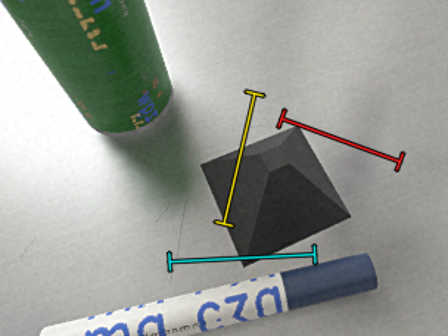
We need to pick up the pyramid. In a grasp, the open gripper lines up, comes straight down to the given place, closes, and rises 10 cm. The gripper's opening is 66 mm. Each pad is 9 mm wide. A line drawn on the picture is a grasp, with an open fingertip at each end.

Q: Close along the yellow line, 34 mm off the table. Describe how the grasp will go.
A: The fingers miss it, and close on air.
